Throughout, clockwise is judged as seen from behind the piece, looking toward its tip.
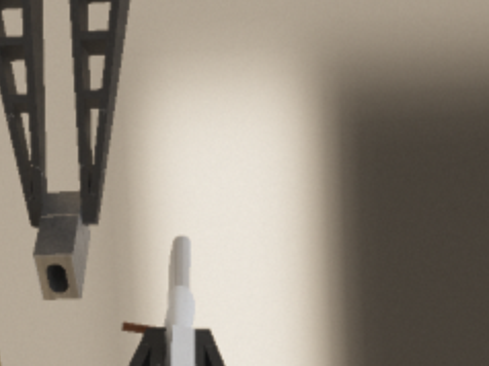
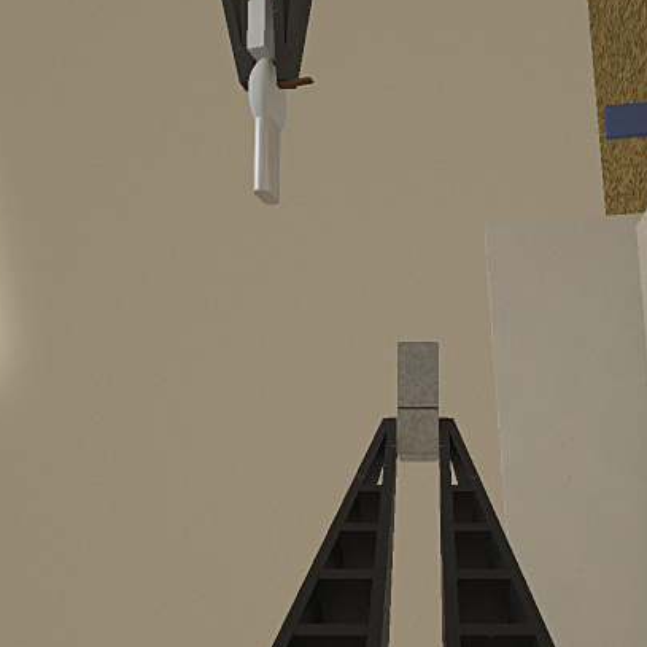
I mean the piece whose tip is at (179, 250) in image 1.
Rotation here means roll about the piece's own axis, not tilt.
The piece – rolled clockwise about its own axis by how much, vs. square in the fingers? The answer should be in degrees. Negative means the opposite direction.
10
